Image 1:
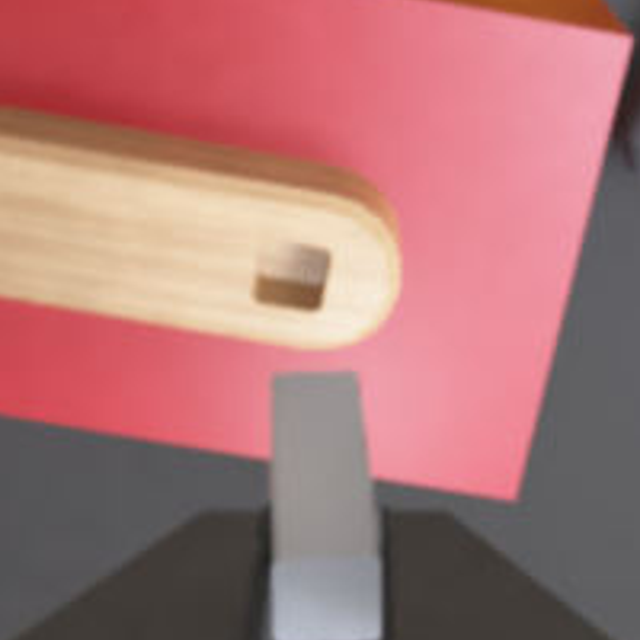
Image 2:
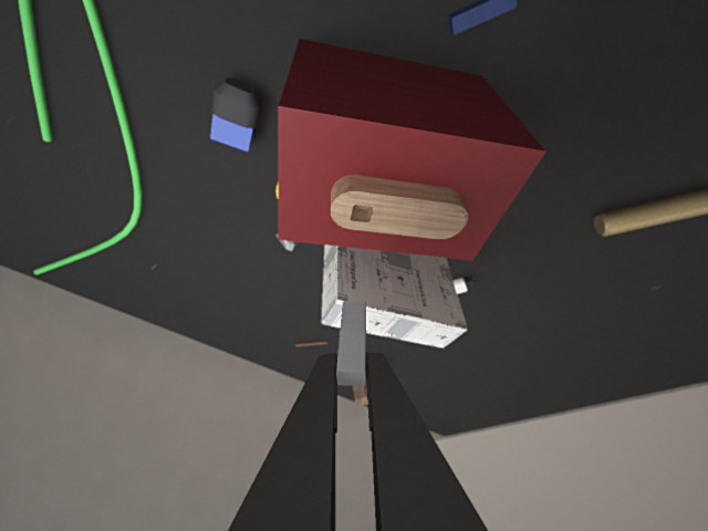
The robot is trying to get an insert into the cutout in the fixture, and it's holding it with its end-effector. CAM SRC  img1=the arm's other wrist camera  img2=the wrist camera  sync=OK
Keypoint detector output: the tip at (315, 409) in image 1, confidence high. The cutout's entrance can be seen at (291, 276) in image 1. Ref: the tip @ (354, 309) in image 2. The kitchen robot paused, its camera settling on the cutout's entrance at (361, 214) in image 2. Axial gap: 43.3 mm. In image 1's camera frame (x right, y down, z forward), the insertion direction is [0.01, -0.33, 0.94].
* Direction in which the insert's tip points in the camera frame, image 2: [0.04, -0.68, 0.73]
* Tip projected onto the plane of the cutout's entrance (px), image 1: (328, 234)
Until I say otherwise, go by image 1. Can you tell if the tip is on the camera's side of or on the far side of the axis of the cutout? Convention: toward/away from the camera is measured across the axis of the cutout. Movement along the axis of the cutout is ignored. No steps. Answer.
Camera's side
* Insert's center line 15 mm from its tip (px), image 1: (322, 515)
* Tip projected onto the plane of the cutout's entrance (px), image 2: (351, 224)
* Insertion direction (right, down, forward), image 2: [-0.03, -0.75, 0.66]
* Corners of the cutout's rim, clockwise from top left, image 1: (262, 237), (332, 250), (320, 314), (250, 302)
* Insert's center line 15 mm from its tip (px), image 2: (352, 347)
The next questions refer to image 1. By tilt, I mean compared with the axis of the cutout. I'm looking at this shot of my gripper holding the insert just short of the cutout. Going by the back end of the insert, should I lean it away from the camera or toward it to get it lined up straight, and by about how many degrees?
Toward the camera, 5.0°
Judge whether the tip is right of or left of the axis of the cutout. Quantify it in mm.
4 mm right
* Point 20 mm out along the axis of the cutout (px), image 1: (281, 349)
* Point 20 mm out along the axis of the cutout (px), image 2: (364, 248)
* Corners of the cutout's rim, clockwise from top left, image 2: (353, 204), (374, 207), (369, 223), (350, 220)
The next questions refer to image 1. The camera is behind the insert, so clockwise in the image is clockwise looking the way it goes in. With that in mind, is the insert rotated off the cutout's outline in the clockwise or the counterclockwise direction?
It's rotated off in the counterclockwise direction.
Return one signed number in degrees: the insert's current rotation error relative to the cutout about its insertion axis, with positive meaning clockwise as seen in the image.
-10.6
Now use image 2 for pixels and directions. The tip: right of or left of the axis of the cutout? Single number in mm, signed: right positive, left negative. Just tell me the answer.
-5
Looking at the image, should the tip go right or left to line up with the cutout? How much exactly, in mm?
5 mm right
